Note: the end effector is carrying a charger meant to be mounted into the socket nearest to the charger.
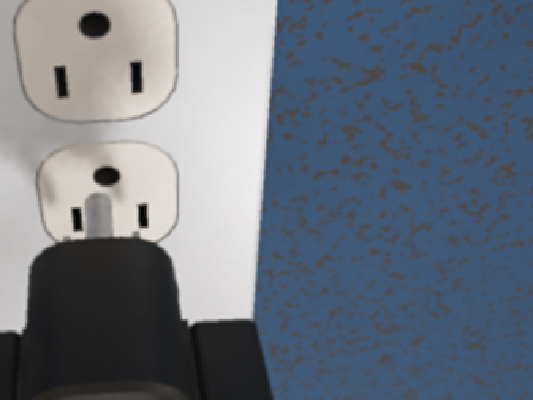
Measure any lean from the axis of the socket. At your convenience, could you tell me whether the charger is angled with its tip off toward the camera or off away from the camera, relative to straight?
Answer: Away
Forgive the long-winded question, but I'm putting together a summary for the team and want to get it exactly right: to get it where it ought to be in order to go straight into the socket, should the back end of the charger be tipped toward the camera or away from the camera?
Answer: Away
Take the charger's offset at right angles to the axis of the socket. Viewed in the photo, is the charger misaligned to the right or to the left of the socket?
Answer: Left
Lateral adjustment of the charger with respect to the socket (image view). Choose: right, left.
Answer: Right
